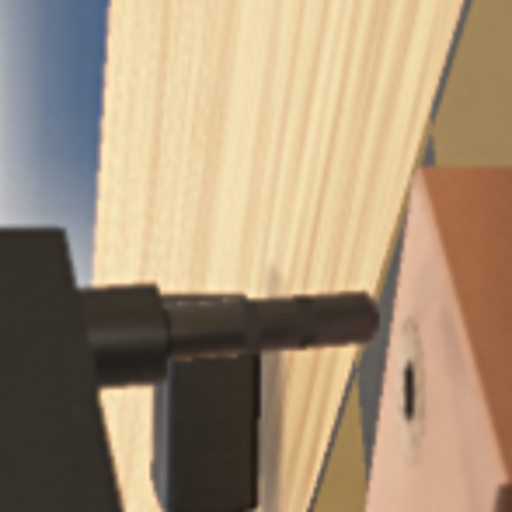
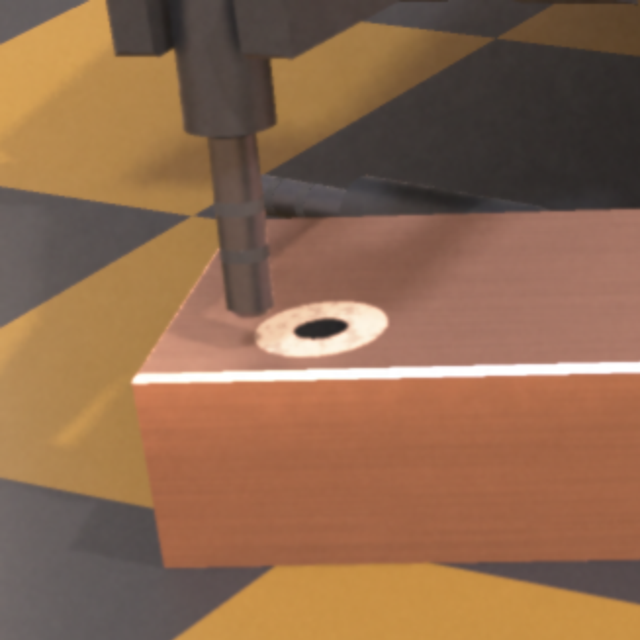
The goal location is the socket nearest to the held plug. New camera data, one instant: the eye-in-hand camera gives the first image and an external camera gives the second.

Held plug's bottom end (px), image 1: [374, 316]
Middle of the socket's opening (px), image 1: [409, 391]
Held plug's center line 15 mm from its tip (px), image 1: [143, 334]
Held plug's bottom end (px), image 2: [251, 312]
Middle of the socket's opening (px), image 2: [321, 329]
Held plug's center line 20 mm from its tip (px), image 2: [221, 42]
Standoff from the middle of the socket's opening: 2.4 mm
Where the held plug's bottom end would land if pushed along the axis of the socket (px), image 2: [256, 343]
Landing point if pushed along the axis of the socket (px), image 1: [412, 316]
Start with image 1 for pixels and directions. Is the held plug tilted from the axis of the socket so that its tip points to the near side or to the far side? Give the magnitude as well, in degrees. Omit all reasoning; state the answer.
Far side, 4°
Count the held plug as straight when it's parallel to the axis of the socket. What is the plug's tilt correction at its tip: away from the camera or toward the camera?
The tip needs 4° toward the camera.
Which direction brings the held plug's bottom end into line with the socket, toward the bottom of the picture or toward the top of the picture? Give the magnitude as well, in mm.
Down, 4.8 mm
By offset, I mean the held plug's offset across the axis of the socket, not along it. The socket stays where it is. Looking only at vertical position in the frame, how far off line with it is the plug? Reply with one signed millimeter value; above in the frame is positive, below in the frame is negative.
+4.8 mm
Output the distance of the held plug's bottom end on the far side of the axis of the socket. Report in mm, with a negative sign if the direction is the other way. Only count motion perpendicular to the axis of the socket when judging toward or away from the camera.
-0.9
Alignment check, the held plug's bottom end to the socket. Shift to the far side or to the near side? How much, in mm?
Far side, 0.9 mm
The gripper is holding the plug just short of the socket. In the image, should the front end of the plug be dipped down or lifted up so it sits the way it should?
down
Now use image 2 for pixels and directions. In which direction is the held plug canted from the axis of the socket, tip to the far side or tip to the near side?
Near side
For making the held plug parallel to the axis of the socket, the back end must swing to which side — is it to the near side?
Yes
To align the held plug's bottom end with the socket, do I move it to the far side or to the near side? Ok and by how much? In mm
Far side, 1.0 mm
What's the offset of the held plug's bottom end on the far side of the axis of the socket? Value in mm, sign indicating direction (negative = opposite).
-1.0
